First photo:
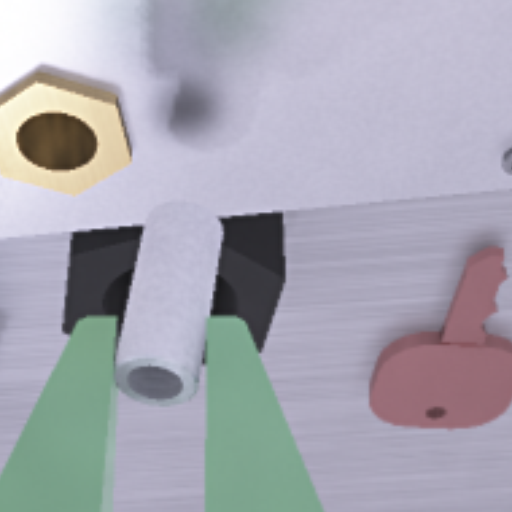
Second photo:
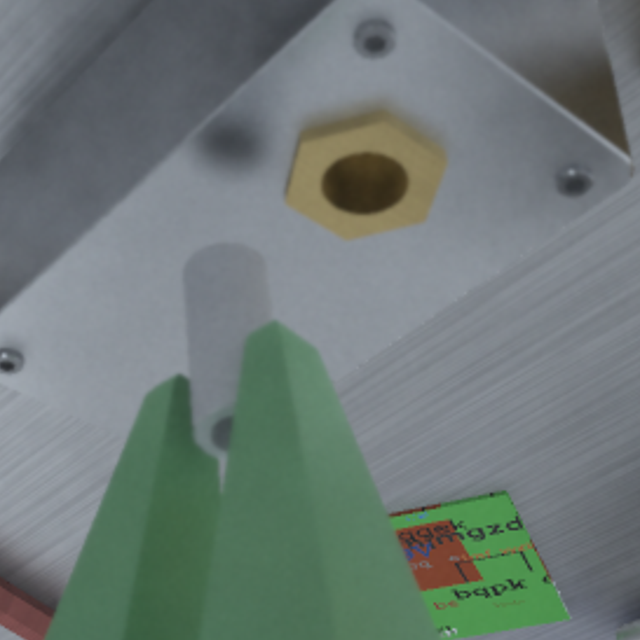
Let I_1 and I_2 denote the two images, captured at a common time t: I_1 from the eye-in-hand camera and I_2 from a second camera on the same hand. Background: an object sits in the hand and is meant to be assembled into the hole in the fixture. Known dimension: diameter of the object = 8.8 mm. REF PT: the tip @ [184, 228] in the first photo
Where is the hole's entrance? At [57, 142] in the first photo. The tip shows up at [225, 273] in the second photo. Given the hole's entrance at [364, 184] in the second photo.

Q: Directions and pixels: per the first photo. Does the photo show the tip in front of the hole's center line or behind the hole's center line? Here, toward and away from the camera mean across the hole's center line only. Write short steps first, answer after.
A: The first photo: tip at [184, 228], hole at [57, 142]
The second photo: tip at [225, 273], hole at [364, 184]
Let g be the gap along the axis, d the offset away from the first photo's camera, and s the offset to the right in the first photo
s ≈ 14.9 mm
In the first photo it looks 7.7 mm out along the axis: 0.7 g + 0.71 d - 0.05 s = 7.7
In the second photo it looks 8.4 mm out along the axis: 0.71 g - 0.61 d + 0.36 s = 8.4
Solving: g = 7.8 mm, d = 4.2 mm
Answer: behind
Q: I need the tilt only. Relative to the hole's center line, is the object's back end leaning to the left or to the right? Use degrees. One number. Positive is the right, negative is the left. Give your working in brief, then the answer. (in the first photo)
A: Tip at [184, 228]
20 mm back along its center line: [157, 370]
If it were straight, that would be at [181, 372]
The difference has a component of 23.8 px to the left
At about 9.72 px/mm, that's 23.8 / 9.72 = 2.4 mm
Its back end leans asin(2.4 / 20) = 7° that way, so its tip points to the right
Answer: -7
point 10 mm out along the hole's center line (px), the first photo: [49, 207]
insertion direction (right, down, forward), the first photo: [0.00, -0.79, 0.61]
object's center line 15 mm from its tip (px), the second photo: [235, 381]
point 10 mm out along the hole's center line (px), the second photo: [368, 255]
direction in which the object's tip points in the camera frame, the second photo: [-0.10, -0.74, 0.67]
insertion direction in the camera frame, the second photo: [0.00, -0.79, 0.61]
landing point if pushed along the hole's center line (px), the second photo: [227, 218]
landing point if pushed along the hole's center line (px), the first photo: [185, 178]
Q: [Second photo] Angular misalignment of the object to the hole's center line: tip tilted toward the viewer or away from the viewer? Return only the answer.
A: away
